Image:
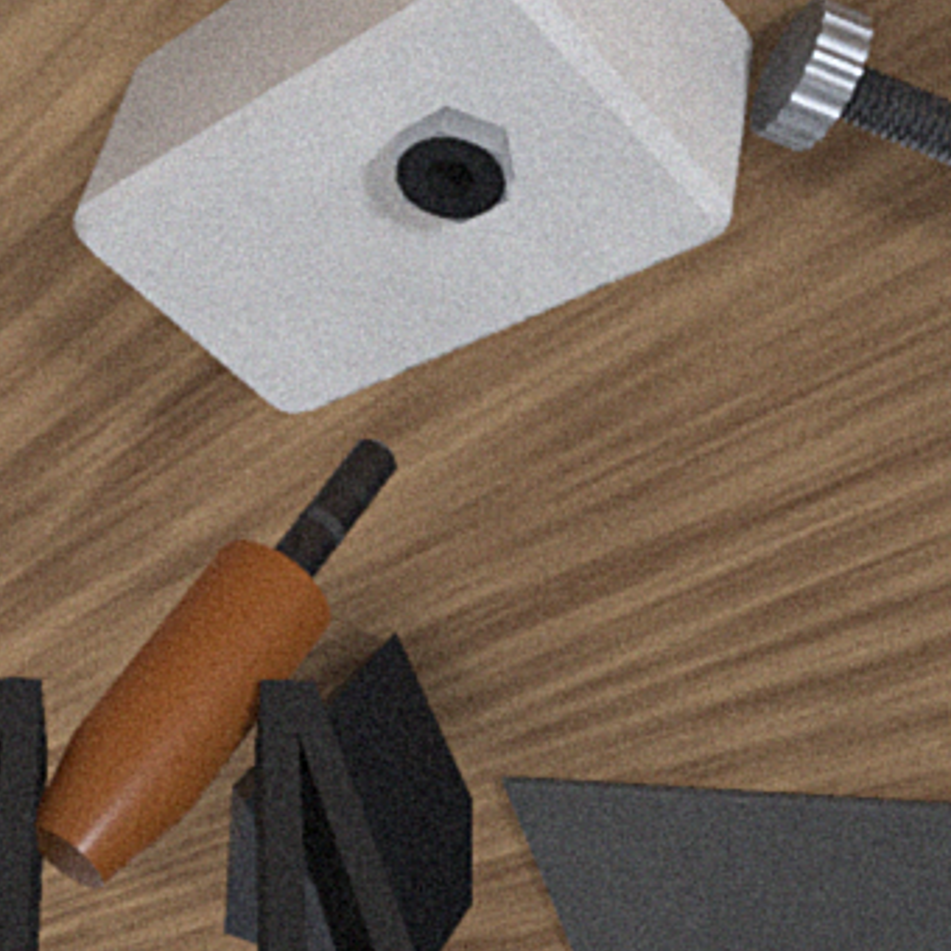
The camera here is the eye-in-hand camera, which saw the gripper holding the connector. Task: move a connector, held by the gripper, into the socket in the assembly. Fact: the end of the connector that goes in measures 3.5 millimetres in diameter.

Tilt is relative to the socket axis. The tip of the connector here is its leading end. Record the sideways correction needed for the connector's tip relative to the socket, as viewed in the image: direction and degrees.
Left, 19.4°
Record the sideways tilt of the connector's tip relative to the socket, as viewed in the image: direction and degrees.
Right, 19.4°
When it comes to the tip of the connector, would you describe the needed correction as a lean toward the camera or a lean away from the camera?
Away
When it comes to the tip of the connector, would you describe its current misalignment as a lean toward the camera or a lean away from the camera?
Toward
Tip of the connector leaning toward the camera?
Yes
